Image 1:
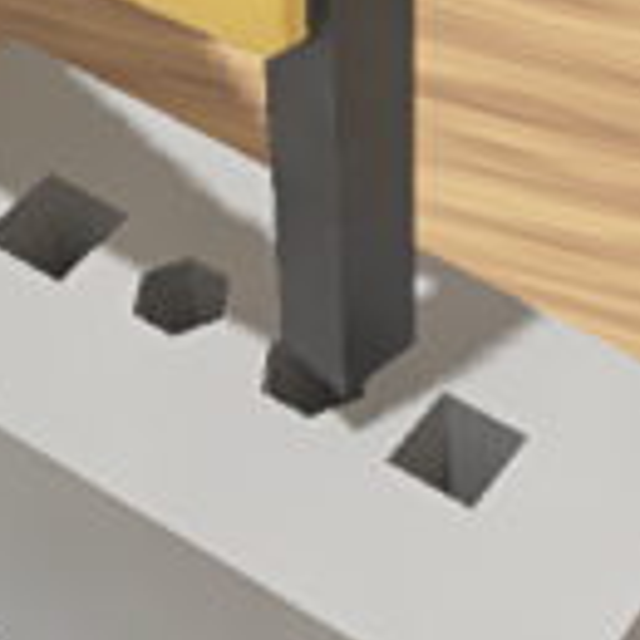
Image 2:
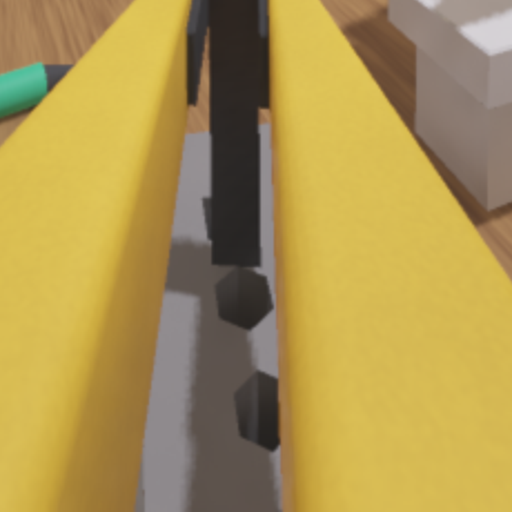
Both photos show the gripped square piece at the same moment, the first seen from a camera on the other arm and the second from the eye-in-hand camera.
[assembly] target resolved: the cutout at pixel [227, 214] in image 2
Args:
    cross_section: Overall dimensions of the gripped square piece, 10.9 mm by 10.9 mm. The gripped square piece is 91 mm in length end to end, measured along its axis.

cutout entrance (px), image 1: [457, 448]
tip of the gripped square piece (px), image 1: [348, 342]
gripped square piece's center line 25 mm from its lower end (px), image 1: [344, 196]
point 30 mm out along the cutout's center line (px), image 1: [462, 281]
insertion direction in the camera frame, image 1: [-0.06, 0.73, 0.68]
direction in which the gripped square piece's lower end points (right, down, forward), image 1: [-0.06, 0.73, 0.68]
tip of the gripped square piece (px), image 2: [237, 242]
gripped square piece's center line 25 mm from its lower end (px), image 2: [235, 138]
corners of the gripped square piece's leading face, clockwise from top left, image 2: [215, 219], [260, 221], [261, 267], [211, 265]
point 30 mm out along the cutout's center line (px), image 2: [226, 102]
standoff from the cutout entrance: 8 mm
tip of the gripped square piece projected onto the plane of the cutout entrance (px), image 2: [237, 276]
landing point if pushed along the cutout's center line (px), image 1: [350, 385]
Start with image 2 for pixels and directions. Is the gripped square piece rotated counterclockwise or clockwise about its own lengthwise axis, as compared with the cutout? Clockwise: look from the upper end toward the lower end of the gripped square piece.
clockwise
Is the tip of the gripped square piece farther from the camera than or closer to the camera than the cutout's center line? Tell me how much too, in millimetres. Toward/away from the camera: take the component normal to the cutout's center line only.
16 mm closer
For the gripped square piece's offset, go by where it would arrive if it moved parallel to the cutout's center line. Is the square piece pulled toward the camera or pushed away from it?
pulled
